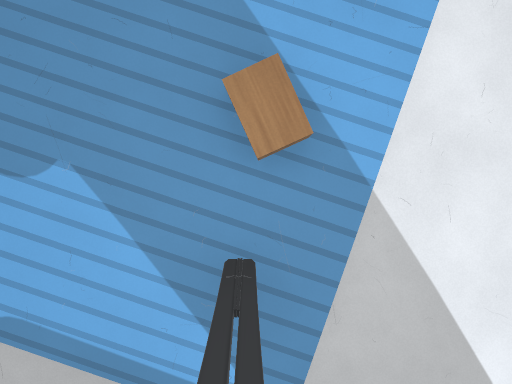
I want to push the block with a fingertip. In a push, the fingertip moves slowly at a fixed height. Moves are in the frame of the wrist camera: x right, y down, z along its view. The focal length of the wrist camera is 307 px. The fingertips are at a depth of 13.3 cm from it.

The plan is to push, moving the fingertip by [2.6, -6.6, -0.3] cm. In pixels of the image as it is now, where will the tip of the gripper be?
[302, 108]

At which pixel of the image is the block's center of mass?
[267, 110]

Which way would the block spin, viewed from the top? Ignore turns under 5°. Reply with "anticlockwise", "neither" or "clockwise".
anticlockwise

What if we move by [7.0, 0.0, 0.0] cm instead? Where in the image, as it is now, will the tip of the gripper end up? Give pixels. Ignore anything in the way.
[403, 262]
